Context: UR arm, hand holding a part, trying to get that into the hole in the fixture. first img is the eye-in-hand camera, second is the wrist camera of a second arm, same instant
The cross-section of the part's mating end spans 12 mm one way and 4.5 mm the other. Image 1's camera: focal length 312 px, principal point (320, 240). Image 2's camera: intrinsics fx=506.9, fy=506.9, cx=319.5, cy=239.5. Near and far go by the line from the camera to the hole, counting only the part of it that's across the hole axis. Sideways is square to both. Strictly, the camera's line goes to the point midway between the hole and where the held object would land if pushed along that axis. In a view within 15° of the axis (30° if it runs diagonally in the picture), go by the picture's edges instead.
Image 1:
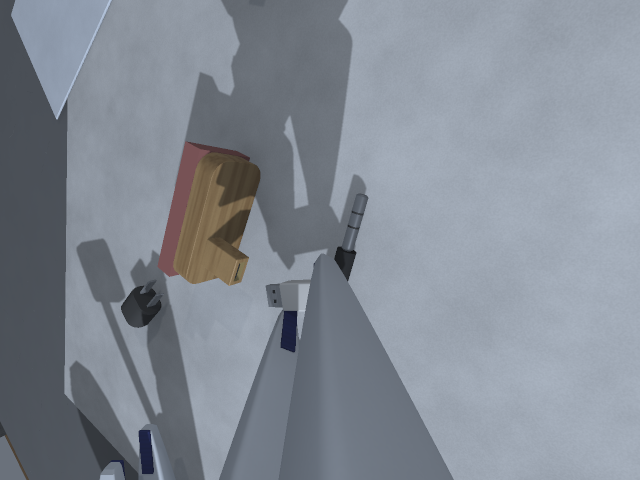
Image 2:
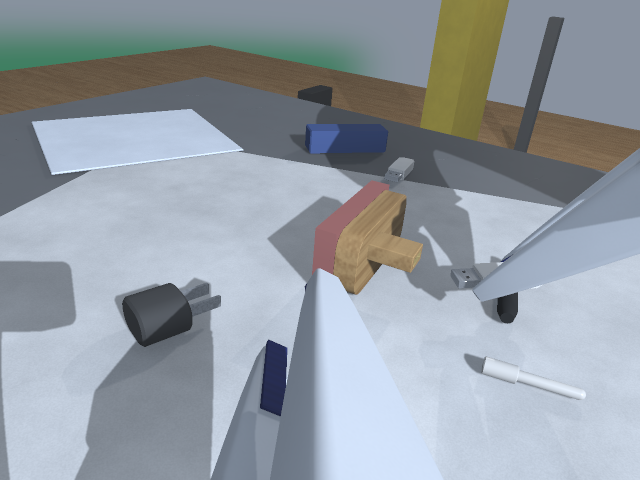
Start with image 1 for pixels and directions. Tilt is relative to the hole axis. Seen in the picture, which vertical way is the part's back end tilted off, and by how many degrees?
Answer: Up, 26°
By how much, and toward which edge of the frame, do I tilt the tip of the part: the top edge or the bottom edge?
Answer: 26° toward the top edge
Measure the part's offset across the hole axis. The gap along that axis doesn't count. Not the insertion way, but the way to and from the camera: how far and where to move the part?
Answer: 4.6 mm closer to the camera
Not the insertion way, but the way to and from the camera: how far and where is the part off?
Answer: 4.6 mm too far from the camera
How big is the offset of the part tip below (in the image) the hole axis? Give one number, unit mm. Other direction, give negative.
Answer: 0.8
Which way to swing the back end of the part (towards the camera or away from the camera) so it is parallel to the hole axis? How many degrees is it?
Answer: 23° away
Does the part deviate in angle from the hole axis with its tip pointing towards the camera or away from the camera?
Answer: away
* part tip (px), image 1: (269, 295)
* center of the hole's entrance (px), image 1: (239, 271)
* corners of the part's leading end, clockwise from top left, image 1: (265, 285), (270, 283), (273, 305), (268, 307)
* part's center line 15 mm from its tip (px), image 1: (290, 295)
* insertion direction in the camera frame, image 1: [-0.79, -0.46, 0.40]
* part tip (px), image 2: (454, 278)
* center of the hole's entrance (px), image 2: (417, 258)
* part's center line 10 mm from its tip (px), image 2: (473, 277)
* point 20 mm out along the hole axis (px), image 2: (453, 269)
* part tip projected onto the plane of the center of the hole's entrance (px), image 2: (414, 266)
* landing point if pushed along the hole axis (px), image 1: (242, 275)
